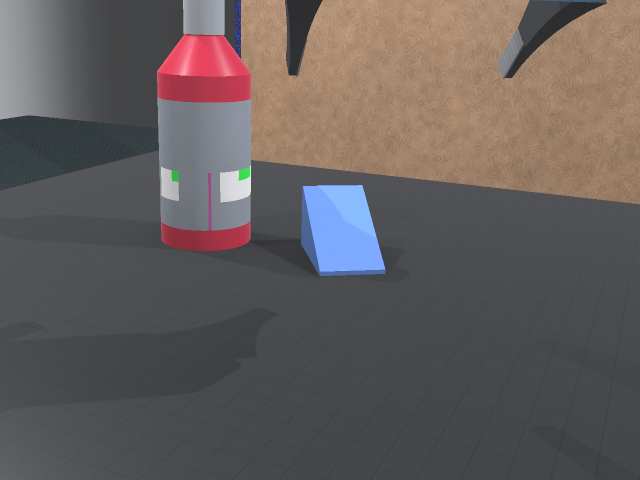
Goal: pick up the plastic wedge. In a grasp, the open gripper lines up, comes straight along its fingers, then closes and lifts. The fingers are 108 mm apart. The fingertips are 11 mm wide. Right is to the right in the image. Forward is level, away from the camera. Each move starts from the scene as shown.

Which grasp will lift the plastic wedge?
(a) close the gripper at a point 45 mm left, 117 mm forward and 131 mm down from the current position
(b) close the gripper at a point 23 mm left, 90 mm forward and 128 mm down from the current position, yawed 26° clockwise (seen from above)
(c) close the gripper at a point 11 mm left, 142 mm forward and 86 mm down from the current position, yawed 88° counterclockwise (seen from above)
(a)
